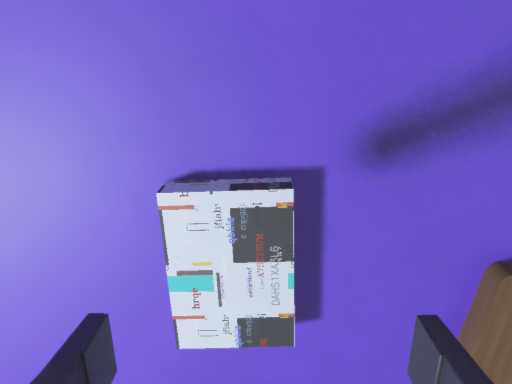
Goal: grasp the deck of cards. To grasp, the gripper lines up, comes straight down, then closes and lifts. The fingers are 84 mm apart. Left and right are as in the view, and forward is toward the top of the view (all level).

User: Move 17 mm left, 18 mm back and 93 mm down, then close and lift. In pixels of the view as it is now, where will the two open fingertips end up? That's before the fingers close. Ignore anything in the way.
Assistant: [148, 246] and [308, 246]

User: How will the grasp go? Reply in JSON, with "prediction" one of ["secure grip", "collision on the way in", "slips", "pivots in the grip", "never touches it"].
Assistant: {"prediction": "secure grip"}

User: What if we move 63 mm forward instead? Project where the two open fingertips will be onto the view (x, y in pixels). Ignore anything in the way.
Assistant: [79, 119] and [448, 118]

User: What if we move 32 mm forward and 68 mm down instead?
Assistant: [162, 168] and [362, 168]

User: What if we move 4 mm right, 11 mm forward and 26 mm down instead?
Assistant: [149, 261] and [399, 262]

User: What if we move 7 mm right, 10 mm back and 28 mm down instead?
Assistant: [163, 311] and [397, 312]

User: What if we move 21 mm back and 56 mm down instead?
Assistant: [165, 291] and [357, 292]

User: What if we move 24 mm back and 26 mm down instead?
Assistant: [147, 344] and [375, 346]
